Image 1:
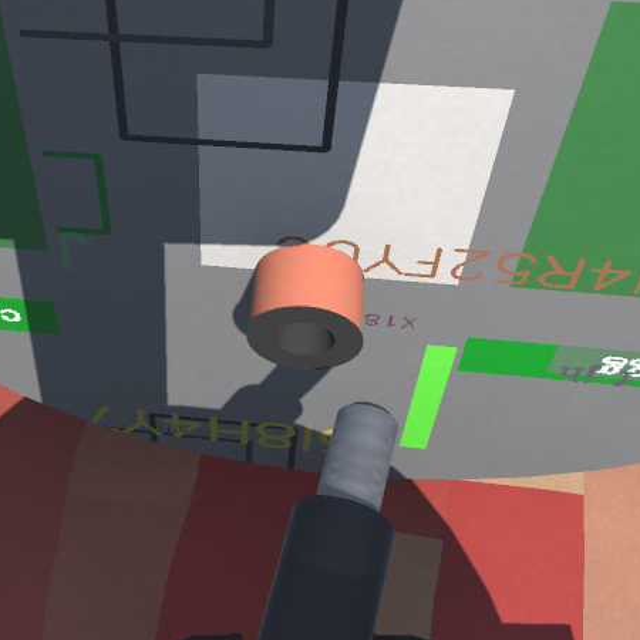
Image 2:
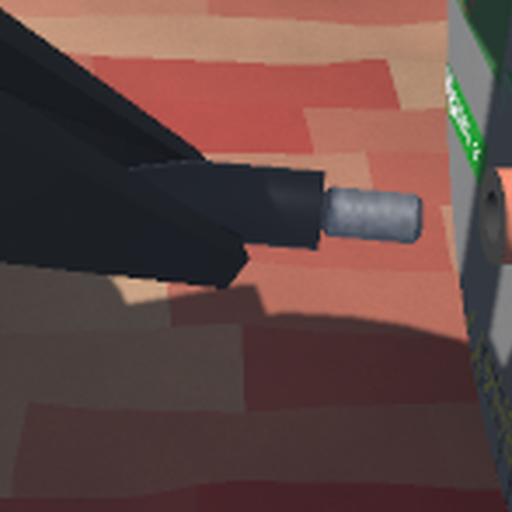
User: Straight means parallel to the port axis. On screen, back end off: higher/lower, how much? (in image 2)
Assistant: Higher, 6°
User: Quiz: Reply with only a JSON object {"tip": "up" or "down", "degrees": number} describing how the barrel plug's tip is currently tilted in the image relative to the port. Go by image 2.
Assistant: {"tip": "down", "degrees": 6}
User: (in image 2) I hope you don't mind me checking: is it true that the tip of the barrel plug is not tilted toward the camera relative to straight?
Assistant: No
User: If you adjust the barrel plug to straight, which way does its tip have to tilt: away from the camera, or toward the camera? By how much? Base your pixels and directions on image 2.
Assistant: Away from the camera, 8 degrees
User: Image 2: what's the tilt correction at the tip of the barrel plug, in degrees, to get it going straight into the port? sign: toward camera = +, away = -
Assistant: -8°
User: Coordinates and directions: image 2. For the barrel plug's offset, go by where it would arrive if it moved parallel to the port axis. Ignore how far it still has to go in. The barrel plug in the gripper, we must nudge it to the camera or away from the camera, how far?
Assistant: Away from the camera, 7.4 mm.
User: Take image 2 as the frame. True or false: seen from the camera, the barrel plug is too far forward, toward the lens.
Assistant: True
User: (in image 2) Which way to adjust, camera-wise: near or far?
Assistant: Far.
